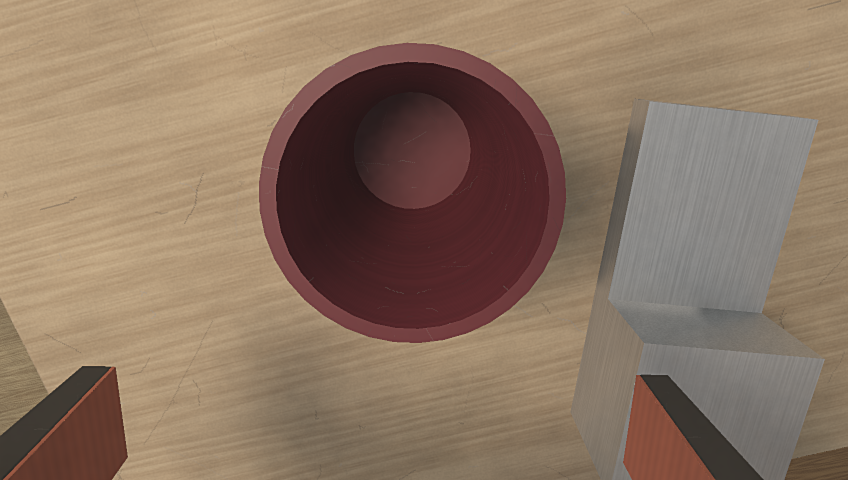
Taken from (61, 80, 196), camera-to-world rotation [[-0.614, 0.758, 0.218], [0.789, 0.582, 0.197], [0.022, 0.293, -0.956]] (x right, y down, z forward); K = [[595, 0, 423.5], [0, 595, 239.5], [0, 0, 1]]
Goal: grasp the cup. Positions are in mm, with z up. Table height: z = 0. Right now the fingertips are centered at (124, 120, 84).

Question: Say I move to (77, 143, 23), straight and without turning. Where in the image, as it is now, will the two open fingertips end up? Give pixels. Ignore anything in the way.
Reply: (363, 231) and (719, 239)

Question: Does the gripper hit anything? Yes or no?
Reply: Yes
